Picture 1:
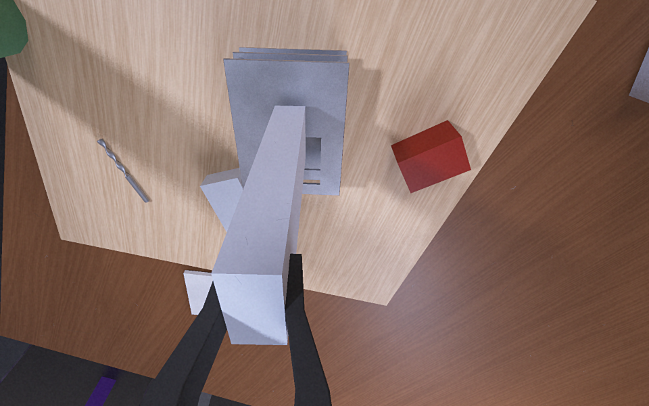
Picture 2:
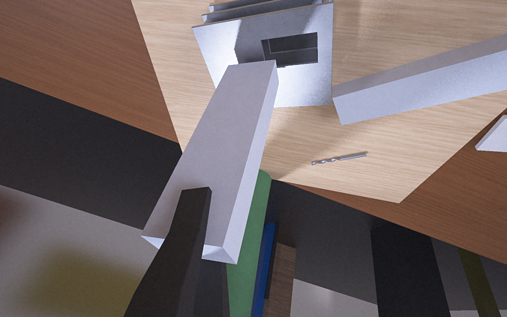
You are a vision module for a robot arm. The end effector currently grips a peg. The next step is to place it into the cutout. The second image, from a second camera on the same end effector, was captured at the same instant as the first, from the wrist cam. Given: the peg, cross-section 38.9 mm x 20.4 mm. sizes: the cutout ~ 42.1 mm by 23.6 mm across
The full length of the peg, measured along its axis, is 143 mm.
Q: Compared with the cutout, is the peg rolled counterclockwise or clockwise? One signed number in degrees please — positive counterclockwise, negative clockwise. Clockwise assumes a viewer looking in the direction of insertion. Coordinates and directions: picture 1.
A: 0

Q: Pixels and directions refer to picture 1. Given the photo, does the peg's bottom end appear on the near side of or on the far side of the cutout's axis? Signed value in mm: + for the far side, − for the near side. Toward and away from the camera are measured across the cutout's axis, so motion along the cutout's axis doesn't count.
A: -26

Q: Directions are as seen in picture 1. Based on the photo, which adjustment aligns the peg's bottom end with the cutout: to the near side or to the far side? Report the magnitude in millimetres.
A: far side, 26 mm
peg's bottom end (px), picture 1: (291, 133)
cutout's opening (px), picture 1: (305, 161)
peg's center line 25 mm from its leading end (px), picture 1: (287, 149)
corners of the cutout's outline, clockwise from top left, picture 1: (290, 136), (321, 137), (319, 184), (291, 183)
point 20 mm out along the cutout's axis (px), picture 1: (304, 174)
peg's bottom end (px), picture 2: (253, 74)
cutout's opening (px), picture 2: (289, 51)
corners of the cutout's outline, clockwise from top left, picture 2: (260, 40), (317, 31), (318, 62), (265, 68)
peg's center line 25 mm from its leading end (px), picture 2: (247, 92)
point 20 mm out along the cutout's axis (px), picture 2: (286, 65)
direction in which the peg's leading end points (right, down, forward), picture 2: [0.21, -0.76, 0.62]
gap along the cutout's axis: 11 mm
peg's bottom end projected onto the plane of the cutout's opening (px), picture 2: (256, 66)
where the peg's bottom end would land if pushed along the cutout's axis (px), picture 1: (292, 127)

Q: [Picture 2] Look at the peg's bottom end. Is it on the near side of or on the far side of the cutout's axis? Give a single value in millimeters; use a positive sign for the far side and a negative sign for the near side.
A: 21

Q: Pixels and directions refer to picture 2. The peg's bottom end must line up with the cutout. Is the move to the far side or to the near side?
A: near side
